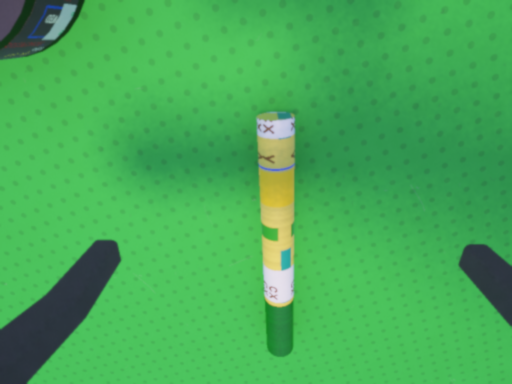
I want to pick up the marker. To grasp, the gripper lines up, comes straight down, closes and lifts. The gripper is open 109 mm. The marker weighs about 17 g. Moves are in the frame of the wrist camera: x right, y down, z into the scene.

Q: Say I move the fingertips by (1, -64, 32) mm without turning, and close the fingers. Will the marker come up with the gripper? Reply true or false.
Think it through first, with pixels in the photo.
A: Open fingertips: (153, 85) and (415, 87)
Their height above the table: 5 mm
Way in: clear.
Between the pads: nothing. They close 6 mm to the side of it.
Answer: false
